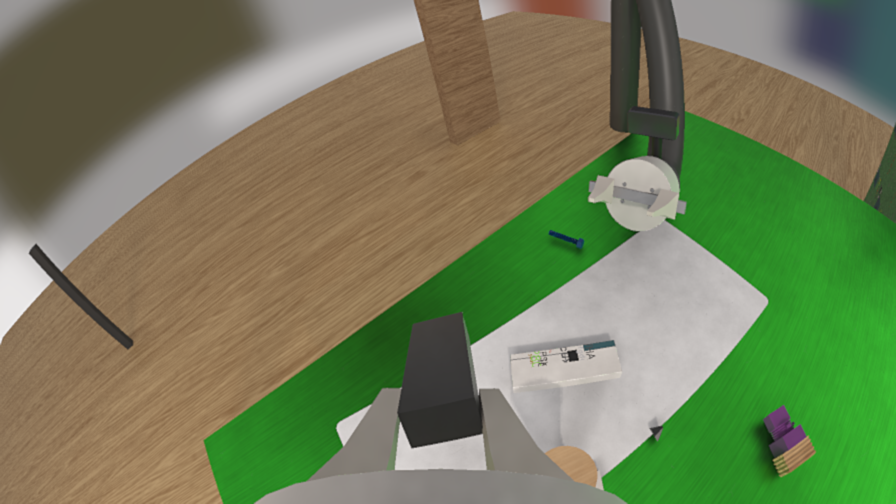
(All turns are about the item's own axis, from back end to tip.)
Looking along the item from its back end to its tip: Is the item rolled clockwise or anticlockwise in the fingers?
Anticlockwise
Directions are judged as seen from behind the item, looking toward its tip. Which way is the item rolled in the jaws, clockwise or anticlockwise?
Anticlockwise
